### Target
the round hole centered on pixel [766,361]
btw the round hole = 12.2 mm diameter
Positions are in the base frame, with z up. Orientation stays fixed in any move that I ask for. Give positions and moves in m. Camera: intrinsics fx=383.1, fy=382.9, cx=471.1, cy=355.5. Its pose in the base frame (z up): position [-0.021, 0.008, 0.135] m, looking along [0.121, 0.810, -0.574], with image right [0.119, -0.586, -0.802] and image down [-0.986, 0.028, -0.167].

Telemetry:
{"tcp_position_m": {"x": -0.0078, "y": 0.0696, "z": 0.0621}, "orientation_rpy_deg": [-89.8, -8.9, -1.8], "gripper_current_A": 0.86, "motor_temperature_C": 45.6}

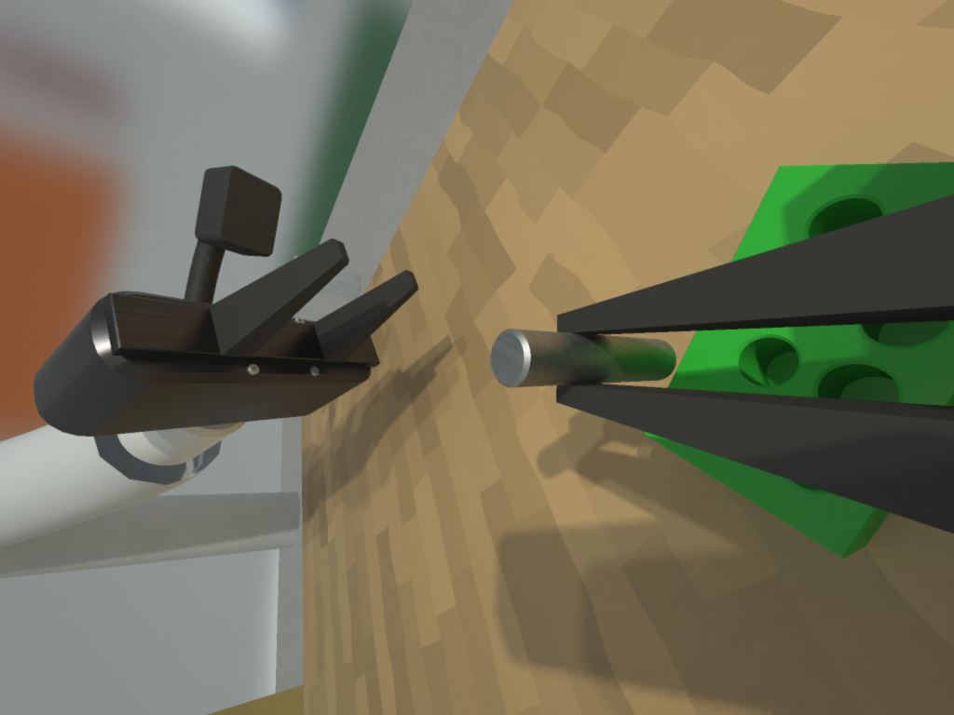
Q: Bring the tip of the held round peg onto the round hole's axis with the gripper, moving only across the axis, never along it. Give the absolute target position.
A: {"x": -0.0075, "y": 0.0461, "z": 0.0621}
